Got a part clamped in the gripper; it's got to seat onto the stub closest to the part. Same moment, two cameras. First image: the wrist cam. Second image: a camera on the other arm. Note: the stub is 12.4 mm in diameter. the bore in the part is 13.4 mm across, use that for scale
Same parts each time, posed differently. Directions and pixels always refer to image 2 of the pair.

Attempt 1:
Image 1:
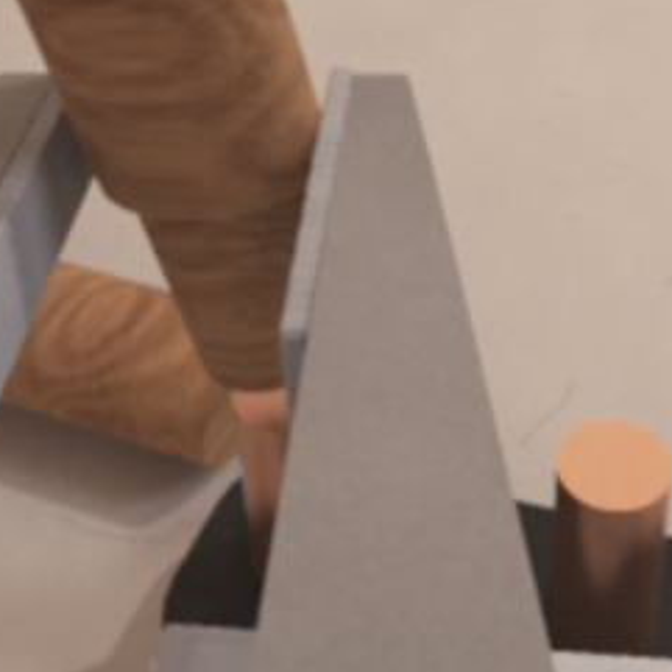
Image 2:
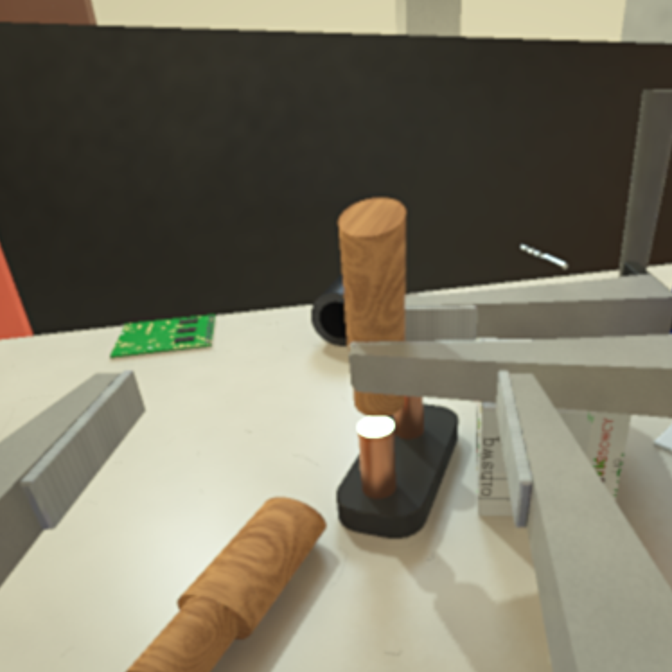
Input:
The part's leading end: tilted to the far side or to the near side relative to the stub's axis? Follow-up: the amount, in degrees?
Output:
far side, 11°
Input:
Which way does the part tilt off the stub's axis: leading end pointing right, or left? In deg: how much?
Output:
left, 1°
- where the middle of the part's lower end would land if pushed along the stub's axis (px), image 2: (380, 426)

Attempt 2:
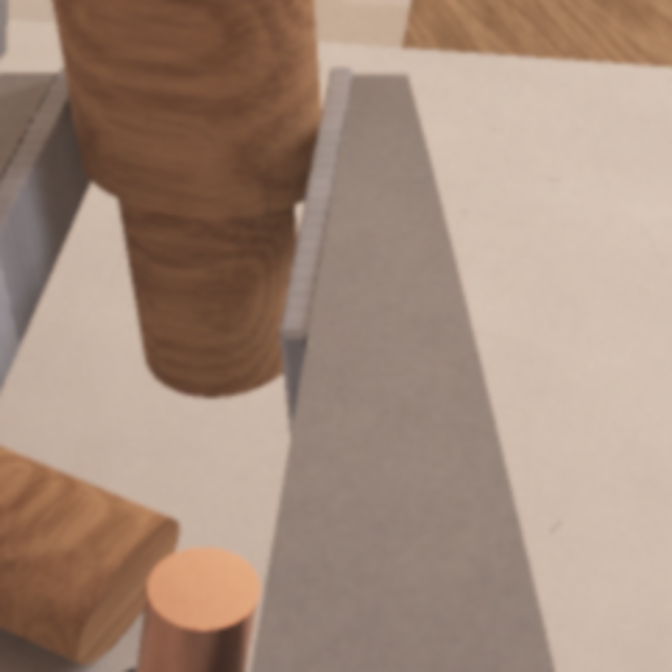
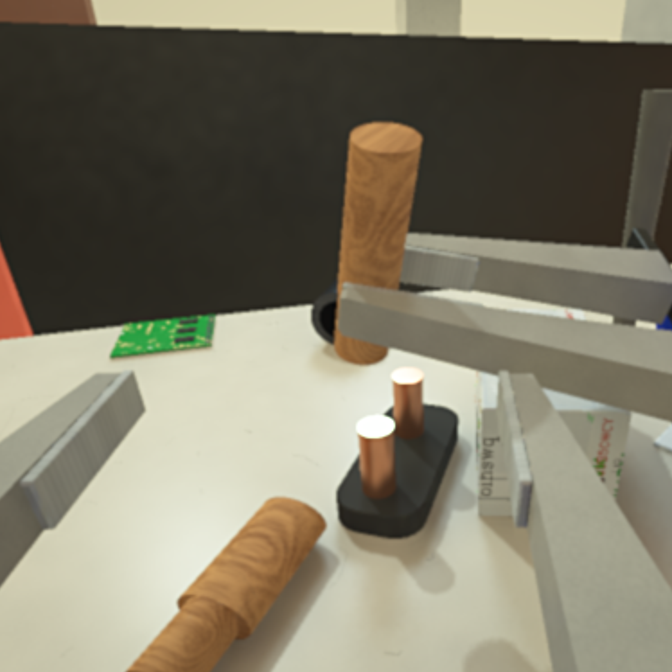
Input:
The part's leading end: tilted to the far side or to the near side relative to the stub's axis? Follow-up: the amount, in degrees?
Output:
far side, 12°
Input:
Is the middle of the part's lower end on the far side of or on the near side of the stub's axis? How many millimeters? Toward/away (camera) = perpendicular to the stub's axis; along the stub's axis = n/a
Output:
near side, 1.7 mm
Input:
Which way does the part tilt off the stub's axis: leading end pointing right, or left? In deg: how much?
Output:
left, 9°
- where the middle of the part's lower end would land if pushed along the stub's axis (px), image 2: (367, 429)

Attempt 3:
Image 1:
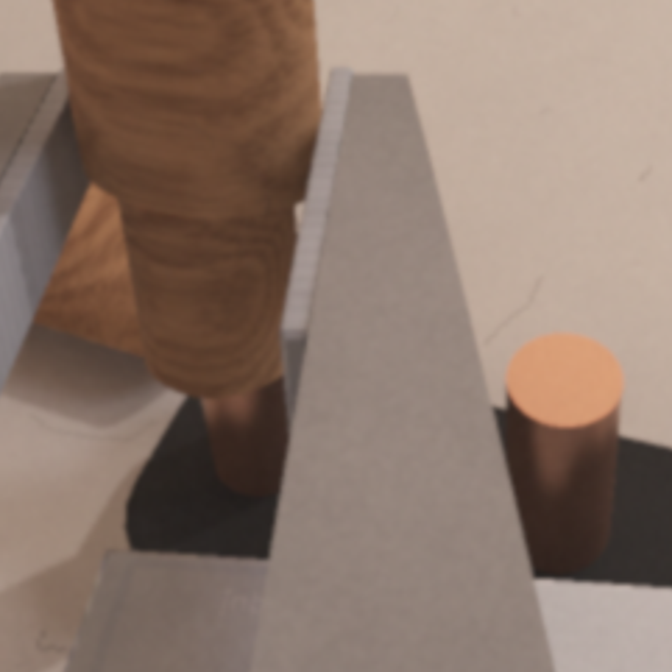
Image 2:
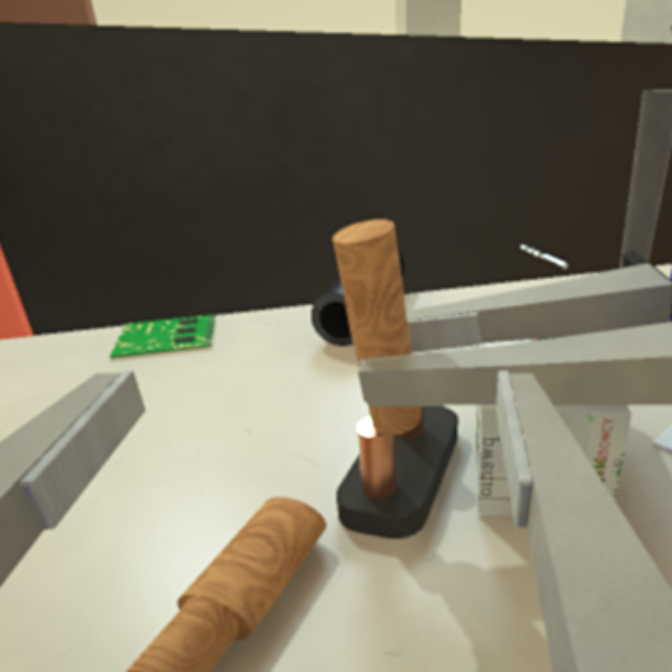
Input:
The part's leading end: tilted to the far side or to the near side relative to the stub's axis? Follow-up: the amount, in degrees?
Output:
near side, 1°
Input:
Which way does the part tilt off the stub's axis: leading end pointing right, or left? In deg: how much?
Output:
right, 6°
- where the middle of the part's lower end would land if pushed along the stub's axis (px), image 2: (396, 426)
